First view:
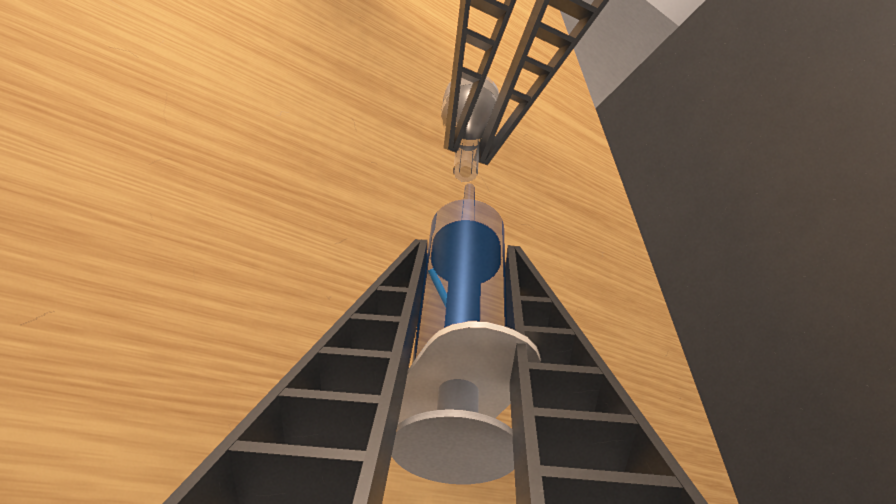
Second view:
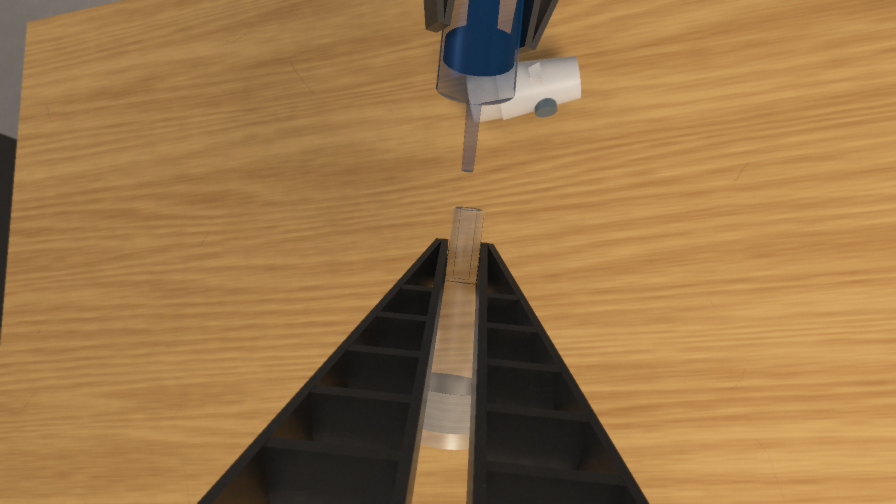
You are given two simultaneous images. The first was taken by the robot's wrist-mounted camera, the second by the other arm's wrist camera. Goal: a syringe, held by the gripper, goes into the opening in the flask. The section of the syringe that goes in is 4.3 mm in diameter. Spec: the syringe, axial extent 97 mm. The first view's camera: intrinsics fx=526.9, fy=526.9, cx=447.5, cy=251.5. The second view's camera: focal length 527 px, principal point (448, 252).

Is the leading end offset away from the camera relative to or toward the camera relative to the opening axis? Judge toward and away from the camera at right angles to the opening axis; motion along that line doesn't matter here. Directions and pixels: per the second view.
toward

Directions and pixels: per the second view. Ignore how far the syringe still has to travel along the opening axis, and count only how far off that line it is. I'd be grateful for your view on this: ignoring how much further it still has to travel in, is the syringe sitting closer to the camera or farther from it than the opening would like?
closer

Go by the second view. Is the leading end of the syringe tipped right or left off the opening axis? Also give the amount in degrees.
right, 1°

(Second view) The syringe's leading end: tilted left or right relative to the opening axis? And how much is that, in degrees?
right, 1°

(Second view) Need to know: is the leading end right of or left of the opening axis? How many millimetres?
left, 1.8 mm

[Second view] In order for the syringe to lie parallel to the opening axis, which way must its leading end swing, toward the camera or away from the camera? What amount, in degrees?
away, 2°

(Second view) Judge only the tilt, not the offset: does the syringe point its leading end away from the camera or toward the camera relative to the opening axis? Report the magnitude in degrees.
toward, 2°
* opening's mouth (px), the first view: (465, 171)
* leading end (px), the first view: (469, 187)
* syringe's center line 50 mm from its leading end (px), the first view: (464, 290)
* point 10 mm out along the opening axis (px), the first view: (464, 186)
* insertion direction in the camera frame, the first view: [0.07, -0.63, 0.77]
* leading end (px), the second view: (467, 171)
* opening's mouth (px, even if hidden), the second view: (469, 208)
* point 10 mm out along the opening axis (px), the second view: (473, 174)
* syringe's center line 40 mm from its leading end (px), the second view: (480, 34)
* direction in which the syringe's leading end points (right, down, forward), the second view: [-0.10, 0.99, -0.05]
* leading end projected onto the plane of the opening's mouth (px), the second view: (463, 207)
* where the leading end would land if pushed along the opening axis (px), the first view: (470, 171)
